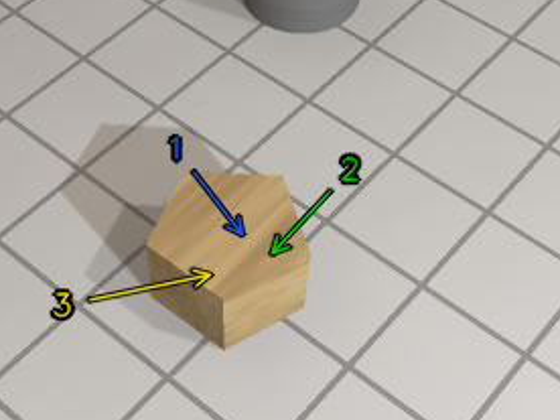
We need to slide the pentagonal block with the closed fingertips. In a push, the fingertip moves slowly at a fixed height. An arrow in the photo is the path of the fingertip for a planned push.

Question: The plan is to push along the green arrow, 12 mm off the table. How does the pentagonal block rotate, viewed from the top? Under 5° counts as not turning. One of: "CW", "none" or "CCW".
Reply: CW
